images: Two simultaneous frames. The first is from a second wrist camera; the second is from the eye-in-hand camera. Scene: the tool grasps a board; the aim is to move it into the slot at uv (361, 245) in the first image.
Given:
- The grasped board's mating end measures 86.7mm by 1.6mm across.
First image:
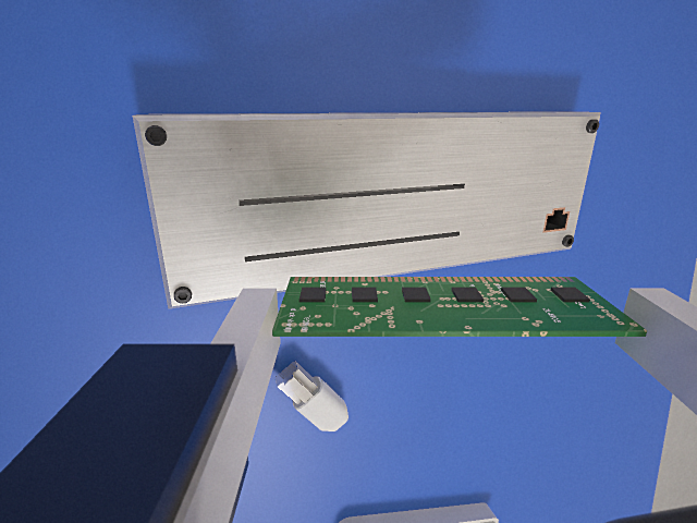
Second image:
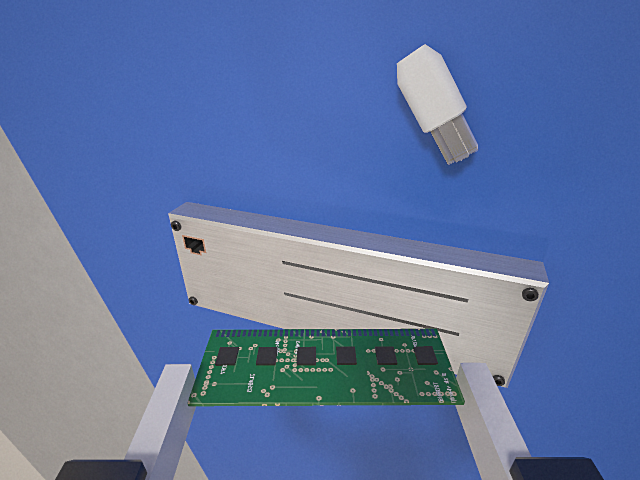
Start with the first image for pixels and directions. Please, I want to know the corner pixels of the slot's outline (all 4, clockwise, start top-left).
(249, 256), (456, 231), (455, 236), (250, 261)

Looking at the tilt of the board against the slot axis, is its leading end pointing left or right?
Right

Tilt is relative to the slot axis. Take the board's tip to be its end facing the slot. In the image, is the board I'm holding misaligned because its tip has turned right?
Yes

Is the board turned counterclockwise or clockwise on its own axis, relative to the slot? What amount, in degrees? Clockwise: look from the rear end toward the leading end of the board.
0 degrees

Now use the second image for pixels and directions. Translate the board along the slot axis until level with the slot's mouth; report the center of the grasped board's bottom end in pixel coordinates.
(350, 276)

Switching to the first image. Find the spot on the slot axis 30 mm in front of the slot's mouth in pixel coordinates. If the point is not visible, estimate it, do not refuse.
(397, 274)

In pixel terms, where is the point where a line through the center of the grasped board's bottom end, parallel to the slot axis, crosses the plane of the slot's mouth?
(382, 242)

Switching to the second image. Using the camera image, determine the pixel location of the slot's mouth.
(368, 280)

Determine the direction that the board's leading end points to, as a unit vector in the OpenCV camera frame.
[0.00, -0.52, 0.86]

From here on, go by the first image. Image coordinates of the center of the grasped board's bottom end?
(432, 278)

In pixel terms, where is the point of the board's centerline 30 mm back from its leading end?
(457, 329)

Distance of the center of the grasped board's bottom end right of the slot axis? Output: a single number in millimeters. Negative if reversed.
8.6

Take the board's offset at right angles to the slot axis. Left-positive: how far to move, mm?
8.6 mm

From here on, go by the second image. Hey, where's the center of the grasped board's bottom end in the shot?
(324, 330)

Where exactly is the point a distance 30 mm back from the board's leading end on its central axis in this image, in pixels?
(326, 398)

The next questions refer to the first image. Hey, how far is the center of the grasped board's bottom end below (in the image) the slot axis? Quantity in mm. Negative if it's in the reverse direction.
-0.2

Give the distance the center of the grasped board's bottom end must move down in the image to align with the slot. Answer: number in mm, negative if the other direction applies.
0.2

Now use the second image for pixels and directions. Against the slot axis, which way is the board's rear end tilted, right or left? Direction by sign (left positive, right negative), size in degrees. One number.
-19

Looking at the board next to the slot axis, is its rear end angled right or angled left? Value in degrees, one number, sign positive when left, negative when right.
-19
